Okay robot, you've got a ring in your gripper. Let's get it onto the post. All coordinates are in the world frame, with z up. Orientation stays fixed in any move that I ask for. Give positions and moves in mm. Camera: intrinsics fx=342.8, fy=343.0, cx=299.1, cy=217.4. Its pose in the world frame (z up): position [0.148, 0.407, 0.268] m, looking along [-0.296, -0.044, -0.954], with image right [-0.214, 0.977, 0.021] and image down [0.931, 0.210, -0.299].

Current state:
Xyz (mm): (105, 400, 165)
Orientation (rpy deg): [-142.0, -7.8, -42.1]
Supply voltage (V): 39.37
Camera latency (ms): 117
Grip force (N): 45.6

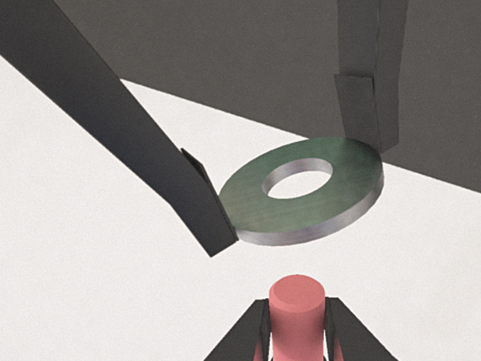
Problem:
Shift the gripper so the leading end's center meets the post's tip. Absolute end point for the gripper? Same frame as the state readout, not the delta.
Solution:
(133, 405, 133)
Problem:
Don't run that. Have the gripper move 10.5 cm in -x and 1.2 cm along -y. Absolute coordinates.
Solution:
(0, 388, 165)
